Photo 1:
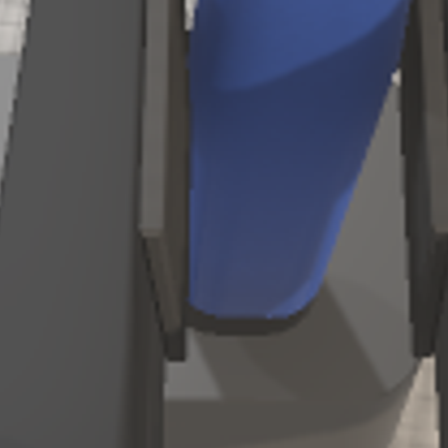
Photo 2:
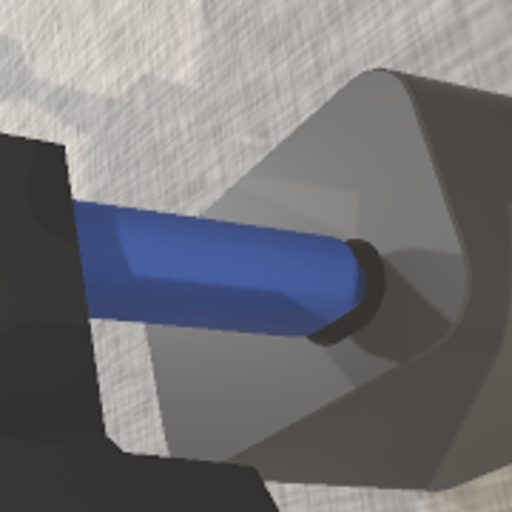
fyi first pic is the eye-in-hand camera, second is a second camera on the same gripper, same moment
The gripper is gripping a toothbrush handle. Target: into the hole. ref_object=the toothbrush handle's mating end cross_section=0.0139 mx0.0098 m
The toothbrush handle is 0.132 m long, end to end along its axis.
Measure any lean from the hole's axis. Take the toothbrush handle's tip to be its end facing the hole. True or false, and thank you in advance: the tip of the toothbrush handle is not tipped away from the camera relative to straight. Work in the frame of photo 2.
False
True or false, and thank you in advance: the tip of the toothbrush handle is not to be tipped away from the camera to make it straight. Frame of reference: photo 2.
True
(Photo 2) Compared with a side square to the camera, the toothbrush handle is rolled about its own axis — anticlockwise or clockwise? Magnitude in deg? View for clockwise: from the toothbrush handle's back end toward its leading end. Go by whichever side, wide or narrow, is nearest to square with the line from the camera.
33 degrees anticlockwise
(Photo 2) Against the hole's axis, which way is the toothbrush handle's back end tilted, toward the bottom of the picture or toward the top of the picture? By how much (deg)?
1 degree down
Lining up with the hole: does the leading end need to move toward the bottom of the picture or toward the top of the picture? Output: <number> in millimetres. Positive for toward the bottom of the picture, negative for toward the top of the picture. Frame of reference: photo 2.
0
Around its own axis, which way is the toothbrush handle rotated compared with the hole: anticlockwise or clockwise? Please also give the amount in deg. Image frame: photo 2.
1 degree anticlockwise
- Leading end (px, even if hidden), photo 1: [245, 278]
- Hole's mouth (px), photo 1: [240, 279]
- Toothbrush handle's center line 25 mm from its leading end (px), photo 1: [265, 185]
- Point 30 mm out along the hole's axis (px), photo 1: [245, 149]
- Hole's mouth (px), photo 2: [338, 293]
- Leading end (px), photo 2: [338, 290]
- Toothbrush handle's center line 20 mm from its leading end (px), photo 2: [199, 274]
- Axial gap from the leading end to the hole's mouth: 0 mm
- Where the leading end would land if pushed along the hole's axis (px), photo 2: [341, 291]
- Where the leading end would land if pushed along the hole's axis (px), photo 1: [245, 279]
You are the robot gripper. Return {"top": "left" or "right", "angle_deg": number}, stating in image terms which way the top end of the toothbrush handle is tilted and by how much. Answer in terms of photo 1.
{"top": "right", "angle_deg": 3}
